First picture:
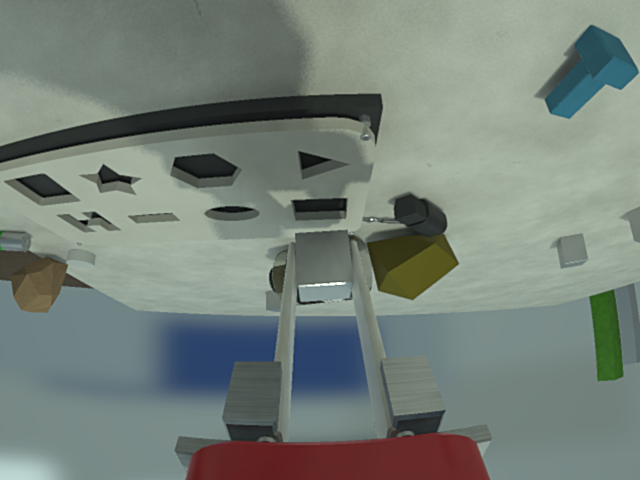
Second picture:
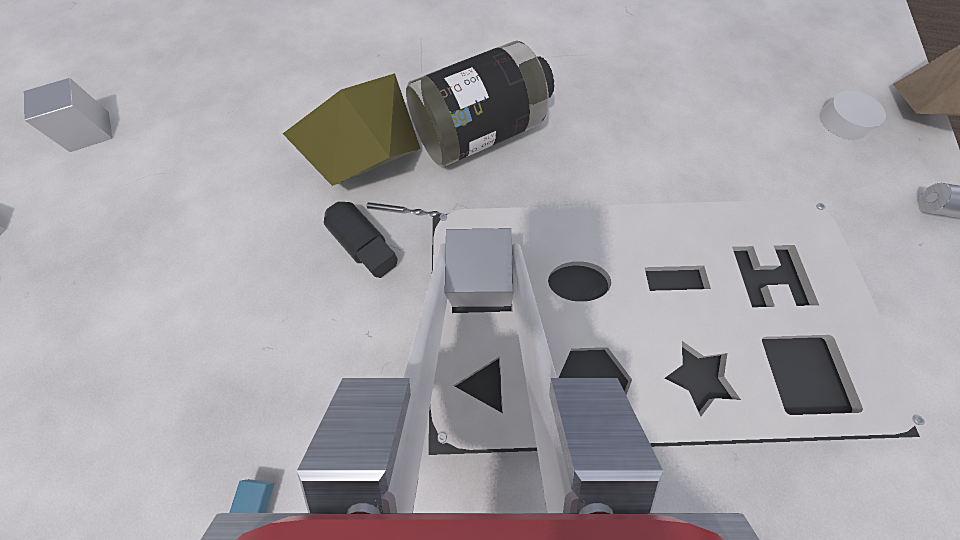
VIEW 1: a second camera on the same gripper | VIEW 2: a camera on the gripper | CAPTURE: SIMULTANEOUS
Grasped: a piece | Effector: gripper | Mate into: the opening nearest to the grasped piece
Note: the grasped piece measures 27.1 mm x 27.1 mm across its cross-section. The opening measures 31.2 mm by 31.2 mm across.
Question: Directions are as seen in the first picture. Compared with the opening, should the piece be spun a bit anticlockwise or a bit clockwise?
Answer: anticlockwise
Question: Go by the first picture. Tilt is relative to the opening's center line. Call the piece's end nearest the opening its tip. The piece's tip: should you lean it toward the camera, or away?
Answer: toward
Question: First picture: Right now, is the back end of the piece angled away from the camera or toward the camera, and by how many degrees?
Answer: Toward the camera, 7 degrees
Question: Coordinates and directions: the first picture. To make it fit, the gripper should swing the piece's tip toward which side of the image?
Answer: Right
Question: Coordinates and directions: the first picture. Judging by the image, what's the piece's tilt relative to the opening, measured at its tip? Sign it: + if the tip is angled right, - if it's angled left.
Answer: -3°
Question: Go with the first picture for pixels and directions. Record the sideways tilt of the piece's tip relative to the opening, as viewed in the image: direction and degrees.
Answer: Left, 3°
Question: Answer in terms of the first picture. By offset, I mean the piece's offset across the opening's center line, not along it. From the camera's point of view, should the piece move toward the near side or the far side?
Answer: Toward the far side.
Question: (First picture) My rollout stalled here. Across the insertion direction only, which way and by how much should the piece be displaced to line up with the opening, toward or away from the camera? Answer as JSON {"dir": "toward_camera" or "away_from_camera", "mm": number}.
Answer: {"dir": "away_from_camera", "mm": 5.6}
